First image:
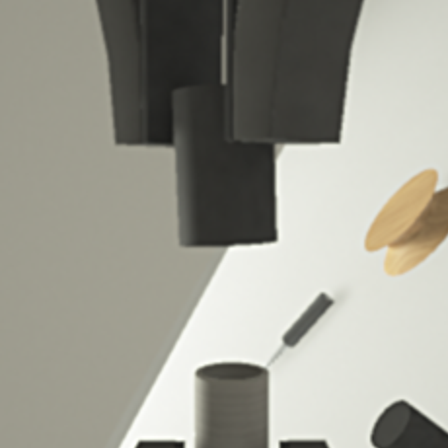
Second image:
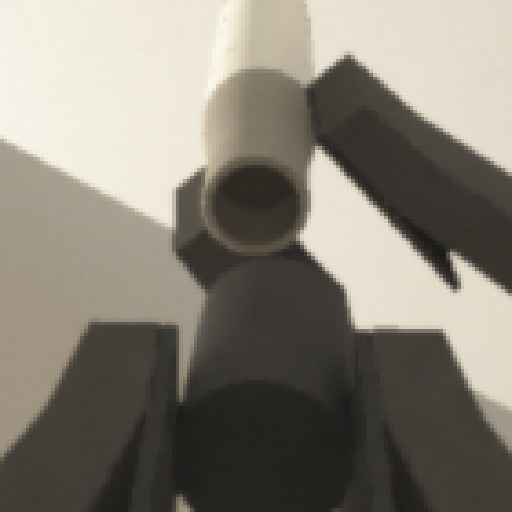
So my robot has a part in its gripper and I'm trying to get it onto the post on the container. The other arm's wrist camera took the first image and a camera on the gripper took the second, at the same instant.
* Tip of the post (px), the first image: (231, 371)
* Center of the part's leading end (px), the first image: (228, 243)
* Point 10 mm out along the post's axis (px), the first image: (231, 325)
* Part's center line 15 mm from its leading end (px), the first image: (225, 167)
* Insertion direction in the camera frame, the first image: [0.00, 0.99, 0.14]
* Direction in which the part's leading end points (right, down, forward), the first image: [0.04, 0.99, 0.11]
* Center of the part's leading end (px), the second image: (276, 327)
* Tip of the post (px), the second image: (256, 205)
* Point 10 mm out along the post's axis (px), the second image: (254, 234)
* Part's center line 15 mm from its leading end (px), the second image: (269, 389)
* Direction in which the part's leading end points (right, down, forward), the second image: [0.07, -0.25, 0.97]
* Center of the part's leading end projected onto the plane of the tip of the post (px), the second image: (277, 234)
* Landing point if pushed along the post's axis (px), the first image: (228, 378)

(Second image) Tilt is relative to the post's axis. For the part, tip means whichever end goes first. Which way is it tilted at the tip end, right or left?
right

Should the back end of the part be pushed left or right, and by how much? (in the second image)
Right, 3°

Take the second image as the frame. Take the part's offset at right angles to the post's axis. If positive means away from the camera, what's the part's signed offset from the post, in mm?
+4.6 mm
